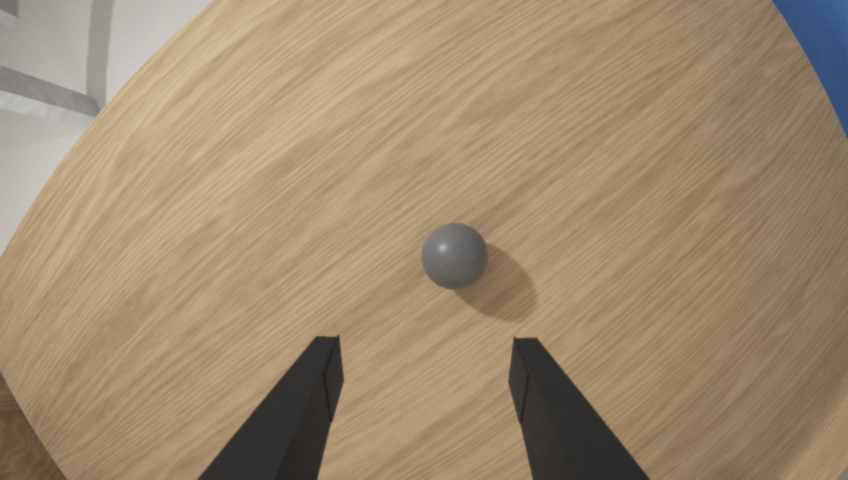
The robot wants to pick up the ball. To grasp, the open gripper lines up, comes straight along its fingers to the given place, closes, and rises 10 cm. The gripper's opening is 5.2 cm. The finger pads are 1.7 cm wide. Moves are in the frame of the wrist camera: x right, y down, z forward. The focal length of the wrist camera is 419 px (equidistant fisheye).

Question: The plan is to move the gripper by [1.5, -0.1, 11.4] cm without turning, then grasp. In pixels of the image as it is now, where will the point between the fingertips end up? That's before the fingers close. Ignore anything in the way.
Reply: [452, 302]

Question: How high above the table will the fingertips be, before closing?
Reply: 2.1 cm

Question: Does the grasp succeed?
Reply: No.
